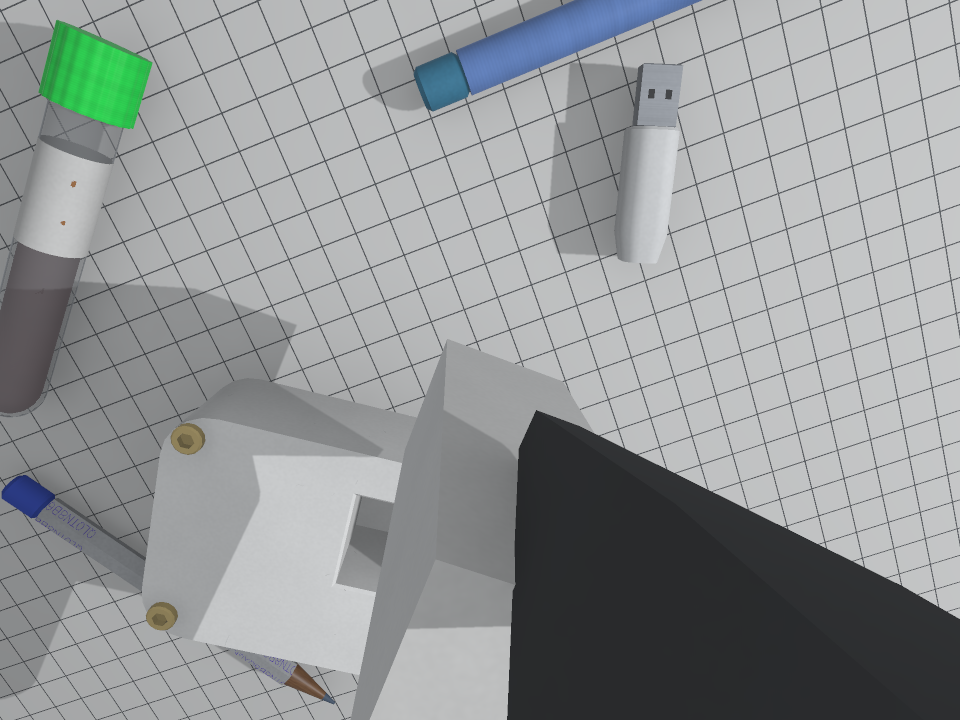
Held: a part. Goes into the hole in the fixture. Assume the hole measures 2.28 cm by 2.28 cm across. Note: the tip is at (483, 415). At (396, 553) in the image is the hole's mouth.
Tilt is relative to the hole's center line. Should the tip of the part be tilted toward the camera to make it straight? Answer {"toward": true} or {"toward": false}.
{"toward": true}

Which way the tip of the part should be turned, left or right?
It should be turned to the right.

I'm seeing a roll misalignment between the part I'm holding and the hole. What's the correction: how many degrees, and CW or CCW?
6.3° CCW

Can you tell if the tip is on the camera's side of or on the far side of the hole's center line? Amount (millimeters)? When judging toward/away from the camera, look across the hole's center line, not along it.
Camera's side, 39.9 mm

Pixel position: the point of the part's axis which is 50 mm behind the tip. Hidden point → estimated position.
(504, 571)

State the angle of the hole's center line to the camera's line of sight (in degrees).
34.1 degrees

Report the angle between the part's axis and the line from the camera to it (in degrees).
19.3 degrees

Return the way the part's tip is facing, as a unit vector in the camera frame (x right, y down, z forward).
[-0.04, -0.24, 0.97]

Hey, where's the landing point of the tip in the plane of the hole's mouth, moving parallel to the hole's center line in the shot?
(482, 391)
